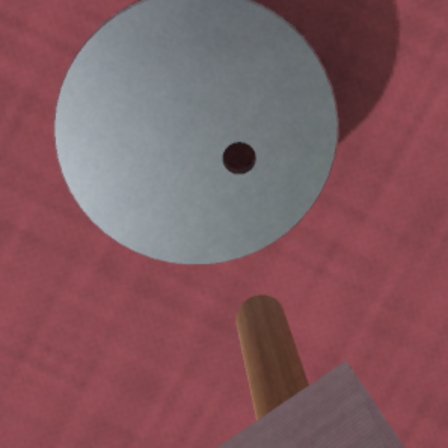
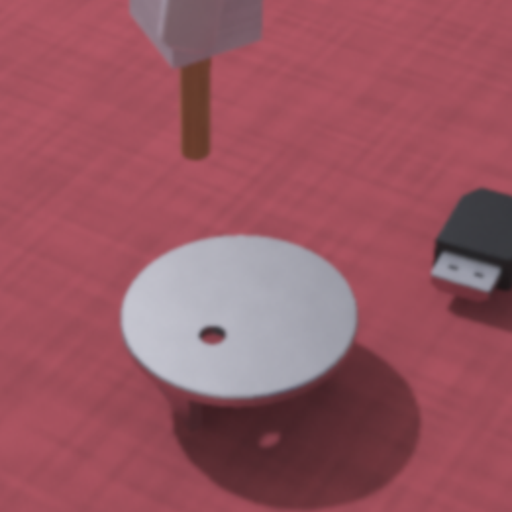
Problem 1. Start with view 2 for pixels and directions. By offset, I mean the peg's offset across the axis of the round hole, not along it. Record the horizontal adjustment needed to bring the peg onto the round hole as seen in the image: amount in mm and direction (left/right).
2 mm right
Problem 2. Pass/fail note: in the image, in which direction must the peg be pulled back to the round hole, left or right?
Right
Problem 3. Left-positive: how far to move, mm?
-2 mm
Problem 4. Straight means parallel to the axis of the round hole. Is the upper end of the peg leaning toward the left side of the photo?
No
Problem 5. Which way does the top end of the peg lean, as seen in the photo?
Right
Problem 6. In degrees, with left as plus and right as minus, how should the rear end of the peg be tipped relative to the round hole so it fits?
+2°
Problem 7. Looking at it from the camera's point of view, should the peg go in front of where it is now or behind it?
behind
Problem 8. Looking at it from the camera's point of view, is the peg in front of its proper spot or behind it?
front
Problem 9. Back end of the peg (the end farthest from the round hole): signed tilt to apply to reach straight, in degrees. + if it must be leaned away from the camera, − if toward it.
5°
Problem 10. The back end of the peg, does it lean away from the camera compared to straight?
No
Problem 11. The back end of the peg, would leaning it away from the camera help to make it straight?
Yes
